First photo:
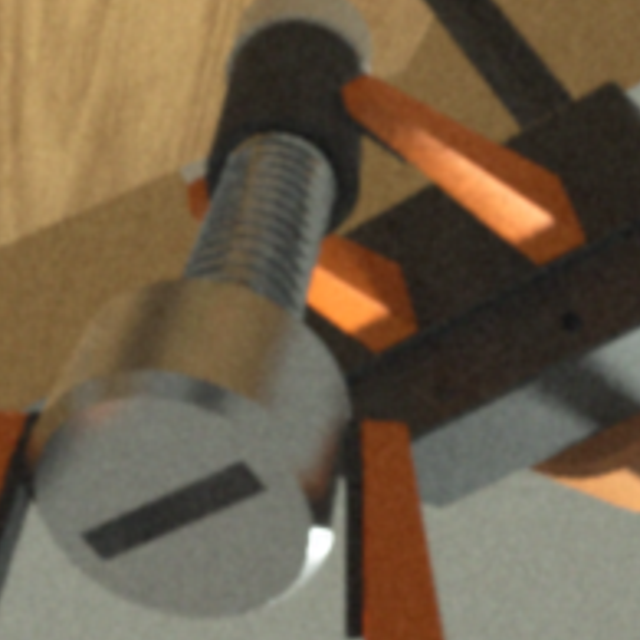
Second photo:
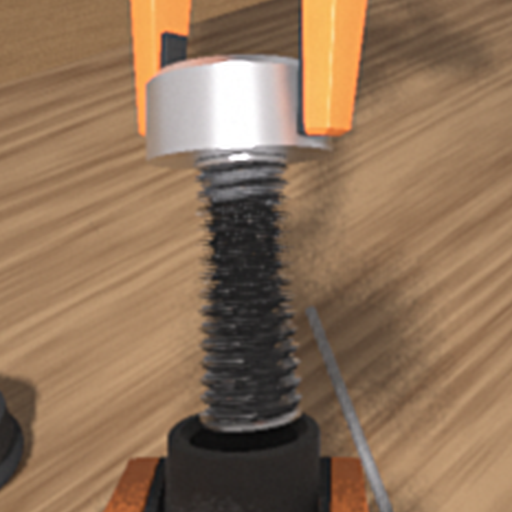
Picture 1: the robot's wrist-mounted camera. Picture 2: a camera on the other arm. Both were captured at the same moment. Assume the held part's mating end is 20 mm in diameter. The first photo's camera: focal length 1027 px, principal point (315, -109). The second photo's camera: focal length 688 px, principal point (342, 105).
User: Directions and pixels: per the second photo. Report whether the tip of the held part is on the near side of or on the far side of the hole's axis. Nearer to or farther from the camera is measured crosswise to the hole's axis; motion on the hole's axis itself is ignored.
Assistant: far side
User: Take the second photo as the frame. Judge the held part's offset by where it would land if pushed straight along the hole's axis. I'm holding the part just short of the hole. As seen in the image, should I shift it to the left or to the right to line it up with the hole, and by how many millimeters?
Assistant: To the left, 1.4 mm
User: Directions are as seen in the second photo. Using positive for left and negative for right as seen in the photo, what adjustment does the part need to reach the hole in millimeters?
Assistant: +1.4 mm
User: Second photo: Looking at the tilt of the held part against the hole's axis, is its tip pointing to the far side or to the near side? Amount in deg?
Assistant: near side, 5°
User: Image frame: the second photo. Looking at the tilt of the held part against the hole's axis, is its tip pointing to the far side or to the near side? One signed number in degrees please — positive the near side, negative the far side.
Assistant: 5
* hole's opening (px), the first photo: (282, 183)
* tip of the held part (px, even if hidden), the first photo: (281, 177)
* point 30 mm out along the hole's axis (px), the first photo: (264, 302)
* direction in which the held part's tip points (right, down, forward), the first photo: [0.16, -0.32, 0.93]
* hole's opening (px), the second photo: (244, 428)
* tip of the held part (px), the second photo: (252, 419)
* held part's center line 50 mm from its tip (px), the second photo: (241, 161)
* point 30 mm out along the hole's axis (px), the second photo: (247, 267)
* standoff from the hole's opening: 1.1 mm
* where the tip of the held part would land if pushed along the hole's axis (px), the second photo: (252, 425)
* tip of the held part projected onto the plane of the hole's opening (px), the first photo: (281, 174)
